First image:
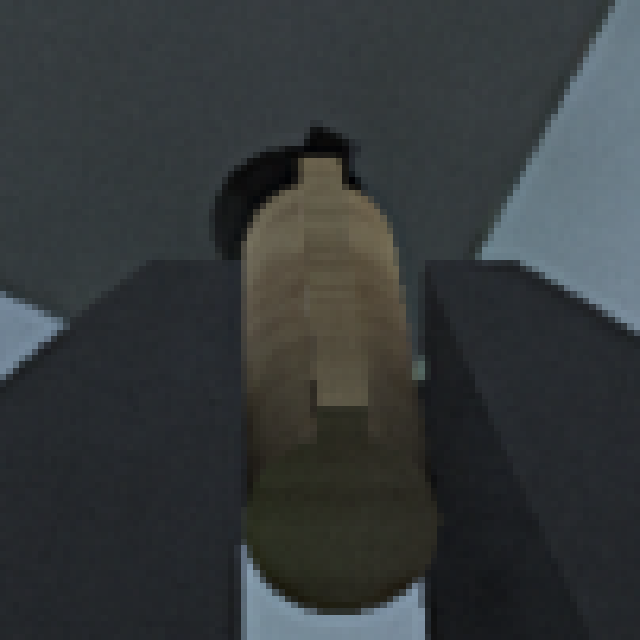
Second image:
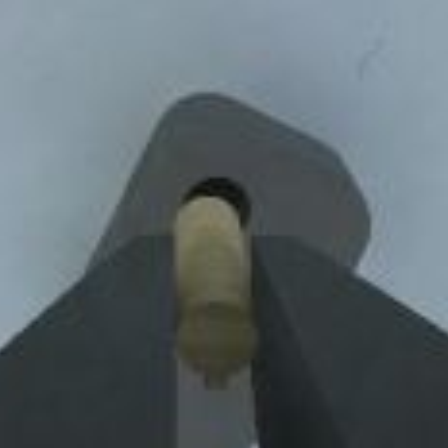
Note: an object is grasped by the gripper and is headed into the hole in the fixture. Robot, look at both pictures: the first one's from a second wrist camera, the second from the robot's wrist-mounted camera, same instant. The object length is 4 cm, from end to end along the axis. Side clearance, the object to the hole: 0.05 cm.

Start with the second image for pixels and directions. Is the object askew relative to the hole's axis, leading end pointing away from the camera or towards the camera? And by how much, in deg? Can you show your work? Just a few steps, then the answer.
Leading end at (207, 226)
30 mm back along its center line: (214, 306)
If it were straight, that would be at (214, 306)
The difference has a component of 0.0 px towards the camera
At about 8.24 px/mm, that's 0.0 / 8.24 = 0.0 mm
Its back end leans asin(0.0 / 30) = 0° that way
Answer: 0°
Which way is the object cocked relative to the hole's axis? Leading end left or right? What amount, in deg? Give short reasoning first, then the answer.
Leading end at (207, 226)
30 mm back along its center line: (214, 306)
If it were straight, that would be at (214, 306)
The difference has a component of 0.0 px right
At about 8.86 px/mm, that's 0.0 / 8.86 = 0.0 mm
Its back end leans asin(0.0 / 30) = 0° that way
Answer: 0°
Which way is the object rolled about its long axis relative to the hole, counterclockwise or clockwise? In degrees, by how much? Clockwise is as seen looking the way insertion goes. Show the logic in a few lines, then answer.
Across its leading end, its midline runs from (176, 226) to (239, 226)
Matched to the hole, that would run from (179, 213) to (235, 239)
So it's rolled about 26° counterclockwise
Answer: Counterclockwise, 26°
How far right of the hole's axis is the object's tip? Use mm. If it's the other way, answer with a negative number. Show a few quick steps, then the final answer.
Leading end at (207, 226), hole at (216, 209)
Gap along the axis ≈ 7.1 mm
Pushed straight in, it lands at (206, 212)
Its miss has a component of 10.5 px left
Scale that way ≈ 6.97 px/mm
Offset = 10.5 / 6.97 = 1.5 mm
Answer: -1.5
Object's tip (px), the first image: (319, 254)
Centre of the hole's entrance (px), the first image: (291, 224)
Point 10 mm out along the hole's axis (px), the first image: (294, 275)
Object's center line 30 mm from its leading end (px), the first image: (334, 445)
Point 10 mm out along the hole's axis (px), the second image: (219, 230)
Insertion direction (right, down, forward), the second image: [0.00, -0.33, 0.94]
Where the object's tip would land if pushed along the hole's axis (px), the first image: (316, 219)
